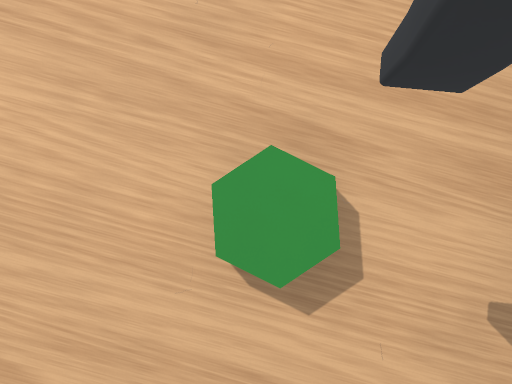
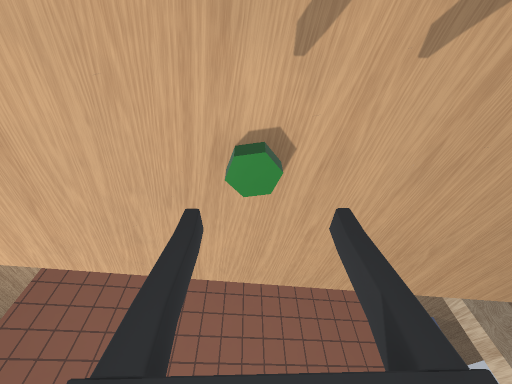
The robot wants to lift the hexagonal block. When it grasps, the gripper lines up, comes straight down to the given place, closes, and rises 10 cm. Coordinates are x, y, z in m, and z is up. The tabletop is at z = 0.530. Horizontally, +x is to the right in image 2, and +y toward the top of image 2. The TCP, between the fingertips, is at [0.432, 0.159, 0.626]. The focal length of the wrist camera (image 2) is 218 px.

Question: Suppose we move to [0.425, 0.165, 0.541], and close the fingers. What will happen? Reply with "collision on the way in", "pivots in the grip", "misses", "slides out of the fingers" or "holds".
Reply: slides out of the fingers

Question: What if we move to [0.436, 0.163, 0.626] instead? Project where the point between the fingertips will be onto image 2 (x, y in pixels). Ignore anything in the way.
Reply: [274, 214]

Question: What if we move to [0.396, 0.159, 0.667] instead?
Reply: [188, 291]

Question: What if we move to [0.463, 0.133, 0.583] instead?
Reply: [300, 200]

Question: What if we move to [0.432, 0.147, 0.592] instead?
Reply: [264, 195]

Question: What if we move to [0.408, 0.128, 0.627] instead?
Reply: [228, 251]

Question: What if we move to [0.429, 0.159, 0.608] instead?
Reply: [260, 199]

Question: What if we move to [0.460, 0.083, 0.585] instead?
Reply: [290, 241]

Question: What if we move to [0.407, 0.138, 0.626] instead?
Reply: [227, 242]
